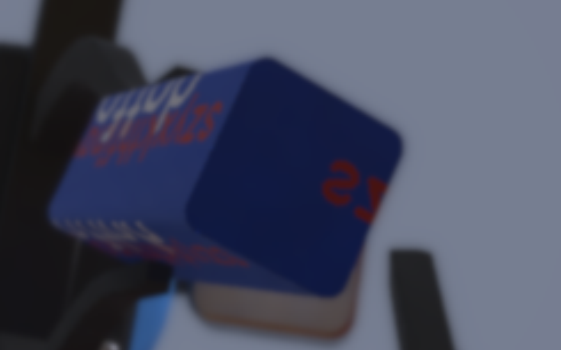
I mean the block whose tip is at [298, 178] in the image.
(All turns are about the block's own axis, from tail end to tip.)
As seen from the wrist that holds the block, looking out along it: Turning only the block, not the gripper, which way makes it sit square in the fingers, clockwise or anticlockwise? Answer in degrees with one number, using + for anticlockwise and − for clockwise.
-13.9
